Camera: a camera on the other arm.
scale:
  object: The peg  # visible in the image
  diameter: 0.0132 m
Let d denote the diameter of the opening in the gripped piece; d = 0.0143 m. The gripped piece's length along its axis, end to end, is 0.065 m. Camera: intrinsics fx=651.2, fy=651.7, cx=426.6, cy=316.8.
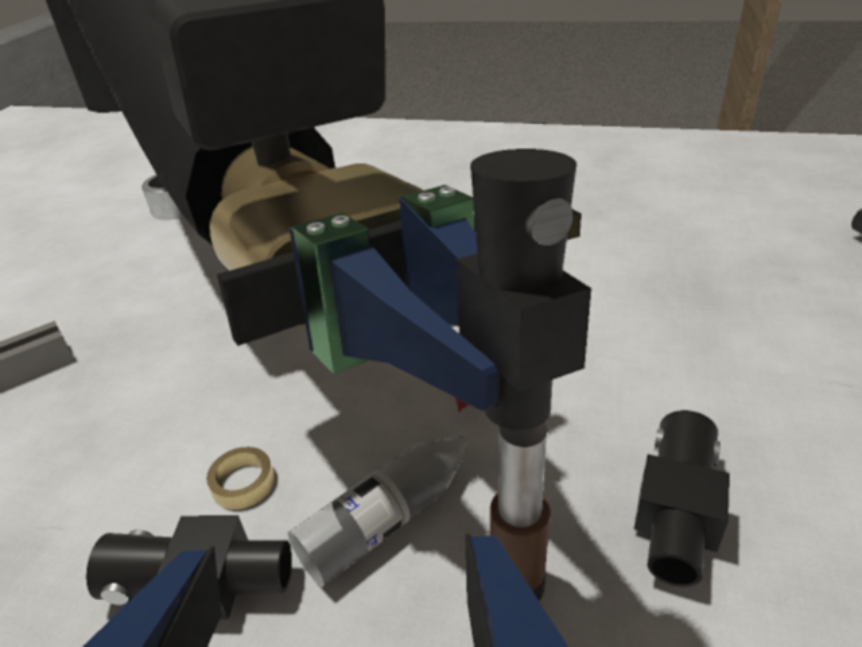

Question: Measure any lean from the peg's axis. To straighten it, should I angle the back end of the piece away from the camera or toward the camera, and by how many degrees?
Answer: Toward the camera, 7.1 degrees
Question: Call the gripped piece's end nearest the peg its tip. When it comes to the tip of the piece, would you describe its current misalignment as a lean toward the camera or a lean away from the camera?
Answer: Toward
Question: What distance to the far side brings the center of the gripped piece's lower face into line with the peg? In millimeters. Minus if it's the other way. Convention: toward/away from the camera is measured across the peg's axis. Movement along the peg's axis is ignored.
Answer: 3.8
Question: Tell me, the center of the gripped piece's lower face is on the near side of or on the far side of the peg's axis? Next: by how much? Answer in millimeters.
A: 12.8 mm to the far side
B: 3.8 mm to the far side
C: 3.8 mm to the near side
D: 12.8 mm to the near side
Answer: C
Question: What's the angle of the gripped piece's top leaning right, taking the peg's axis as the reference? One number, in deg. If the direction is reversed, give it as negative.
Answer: -0.3
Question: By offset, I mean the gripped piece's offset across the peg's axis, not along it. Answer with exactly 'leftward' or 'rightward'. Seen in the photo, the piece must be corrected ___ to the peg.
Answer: rightward
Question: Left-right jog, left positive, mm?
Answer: -1.7 mm
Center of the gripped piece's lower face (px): [517, 408]
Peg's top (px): [523, 428]
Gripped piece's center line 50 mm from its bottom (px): [521, 231]
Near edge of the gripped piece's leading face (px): [516, 430]
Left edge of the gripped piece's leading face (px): [483, 407]
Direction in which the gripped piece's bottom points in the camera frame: [0.05, 0.86, 0.51]
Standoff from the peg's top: 11.6 mm
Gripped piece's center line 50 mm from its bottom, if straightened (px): [522, 244]
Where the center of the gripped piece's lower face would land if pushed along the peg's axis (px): [516, 439]
